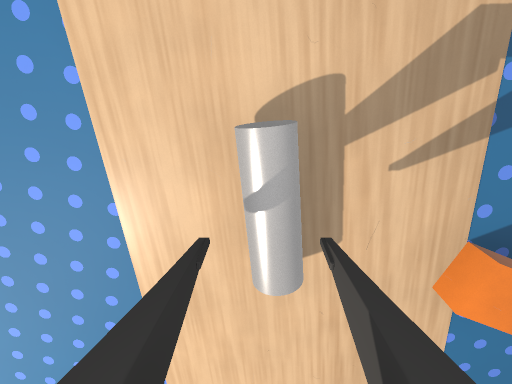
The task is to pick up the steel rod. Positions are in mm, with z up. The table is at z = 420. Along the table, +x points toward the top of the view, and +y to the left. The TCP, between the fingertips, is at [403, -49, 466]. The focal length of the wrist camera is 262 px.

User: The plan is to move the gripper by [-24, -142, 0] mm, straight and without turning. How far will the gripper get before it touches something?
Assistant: All the way

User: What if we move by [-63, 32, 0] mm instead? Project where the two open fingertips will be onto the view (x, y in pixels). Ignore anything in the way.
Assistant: [168, 319] and [264, 320]

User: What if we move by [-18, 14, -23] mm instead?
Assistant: [197, 245] and [290, 245]
